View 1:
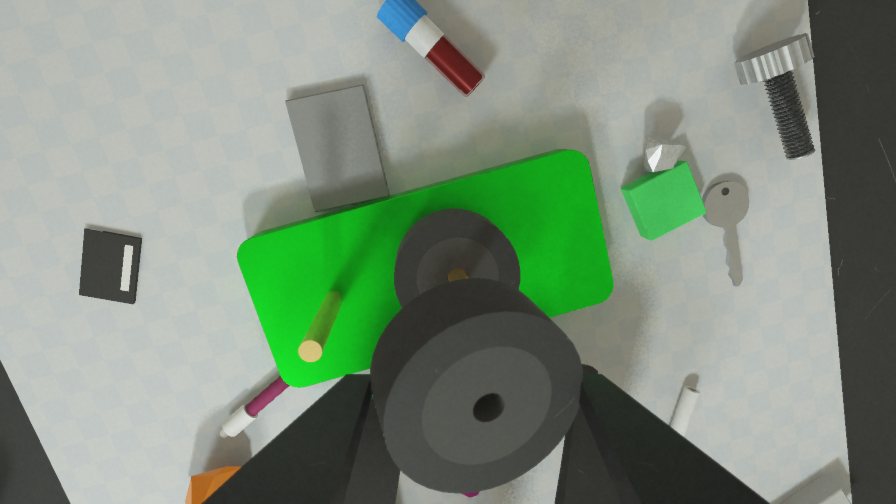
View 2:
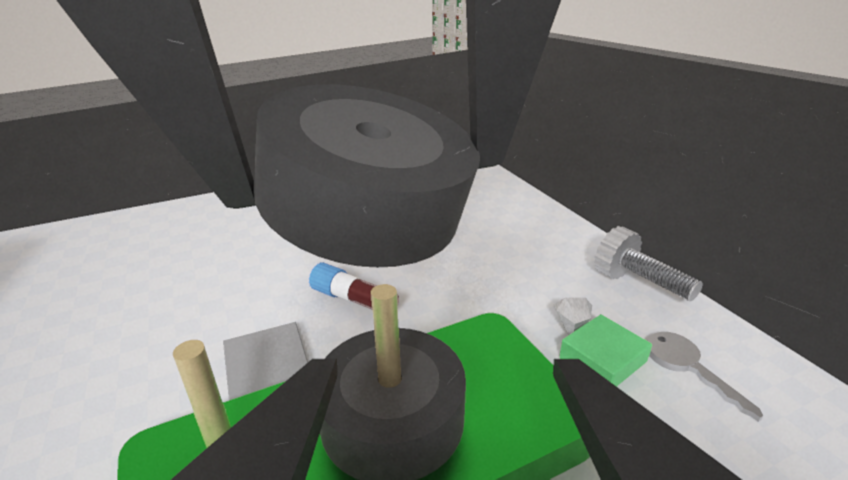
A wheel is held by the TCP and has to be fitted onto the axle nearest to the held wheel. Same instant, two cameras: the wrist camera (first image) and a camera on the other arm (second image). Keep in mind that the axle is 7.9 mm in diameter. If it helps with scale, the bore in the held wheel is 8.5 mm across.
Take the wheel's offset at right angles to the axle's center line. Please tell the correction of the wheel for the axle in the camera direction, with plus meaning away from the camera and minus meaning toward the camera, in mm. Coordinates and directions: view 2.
+6 mm

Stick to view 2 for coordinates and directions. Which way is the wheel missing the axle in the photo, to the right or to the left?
It's missing it to the left.

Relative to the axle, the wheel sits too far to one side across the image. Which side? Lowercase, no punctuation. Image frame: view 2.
left

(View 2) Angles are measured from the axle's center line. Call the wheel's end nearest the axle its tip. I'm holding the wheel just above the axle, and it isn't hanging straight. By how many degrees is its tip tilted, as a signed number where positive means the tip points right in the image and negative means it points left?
-13°

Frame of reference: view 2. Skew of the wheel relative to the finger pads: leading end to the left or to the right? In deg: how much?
Left, 17°

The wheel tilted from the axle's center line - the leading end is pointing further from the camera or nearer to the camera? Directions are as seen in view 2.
Further

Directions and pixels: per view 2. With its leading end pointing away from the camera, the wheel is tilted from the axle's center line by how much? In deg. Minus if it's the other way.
8
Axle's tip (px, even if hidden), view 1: (467, 306)
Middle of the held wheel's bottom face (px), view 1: (462, 362)
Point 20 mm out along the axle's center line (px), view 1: (474, 327)
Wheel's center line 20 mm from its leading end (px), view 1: (487, 405)
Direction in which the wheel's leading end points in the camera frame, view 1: [-0.30, -0.34, 0.89]
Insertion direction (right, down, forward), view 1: [-0.08, -0.21, 0.97]
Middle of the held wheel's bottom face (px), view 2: (359, 202)
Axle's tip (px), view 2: (383, 291)
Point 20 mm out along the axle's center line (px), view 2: (380, 235)
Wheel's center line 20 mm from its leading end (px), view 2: (373, 133)
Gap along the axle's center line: 34 mm
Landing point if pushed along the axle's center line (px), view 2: (368, 304)
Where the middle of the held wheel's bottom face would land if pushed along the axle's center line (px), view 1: (452, 321)

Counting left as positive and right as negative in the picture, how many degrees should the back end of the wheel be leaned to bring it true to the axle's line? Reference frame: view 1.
10°

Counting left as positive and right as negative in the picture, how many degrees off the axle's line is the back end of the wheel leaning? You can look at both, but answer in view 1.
-10°
